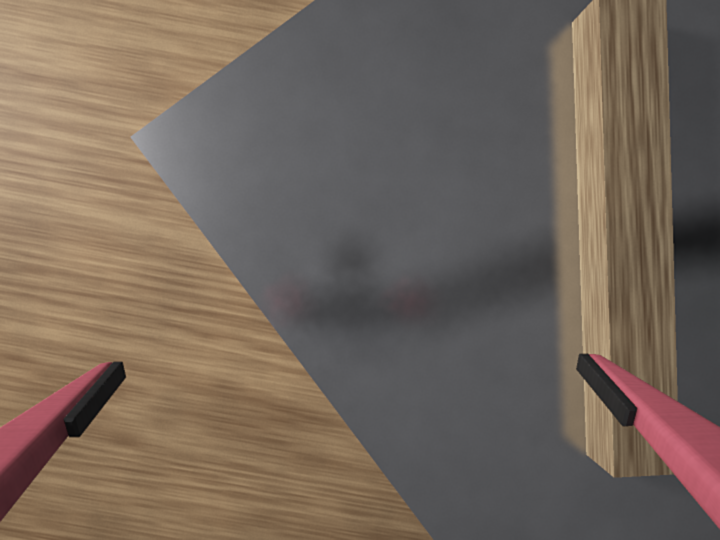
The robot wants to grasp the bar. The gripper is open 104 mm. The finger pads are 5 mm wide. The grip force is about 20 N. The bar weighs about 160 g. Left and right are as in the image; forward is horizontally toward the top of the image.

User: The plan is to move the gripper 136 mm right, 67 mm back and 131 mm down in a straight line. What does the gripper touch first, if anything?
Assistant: Nothing
